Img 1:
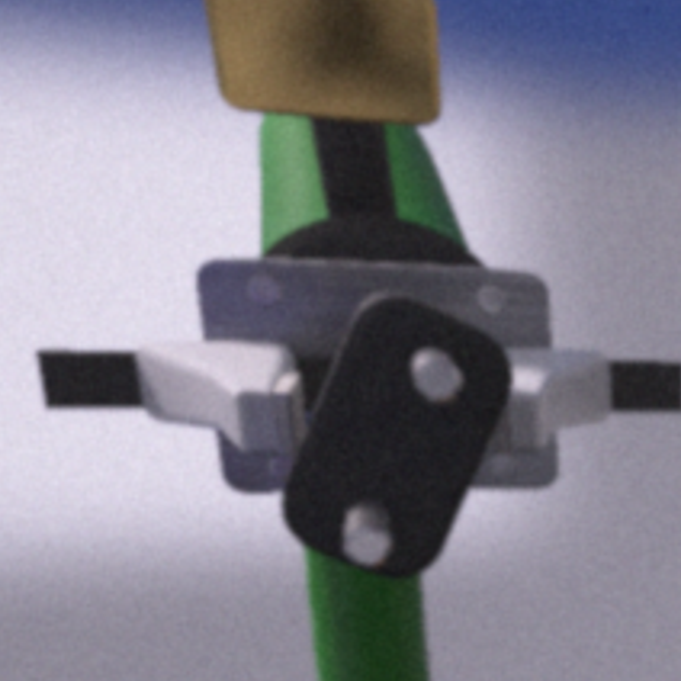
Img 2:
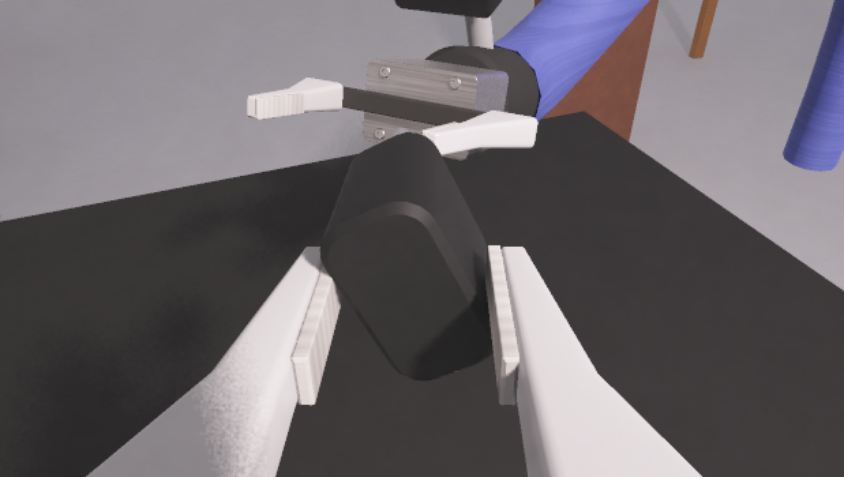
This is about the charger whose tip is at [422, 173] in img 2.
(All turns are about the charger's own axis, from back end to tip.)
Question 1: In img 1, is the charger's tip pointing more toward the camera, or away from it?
Toward
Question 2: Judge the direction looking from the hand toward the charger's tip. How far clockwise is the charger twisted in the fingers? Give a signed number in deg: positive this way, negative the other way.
-26
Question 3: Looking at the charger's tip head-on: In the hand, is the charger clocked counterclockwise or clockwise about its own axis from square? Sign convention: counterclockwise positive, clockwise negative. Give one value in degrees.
-26
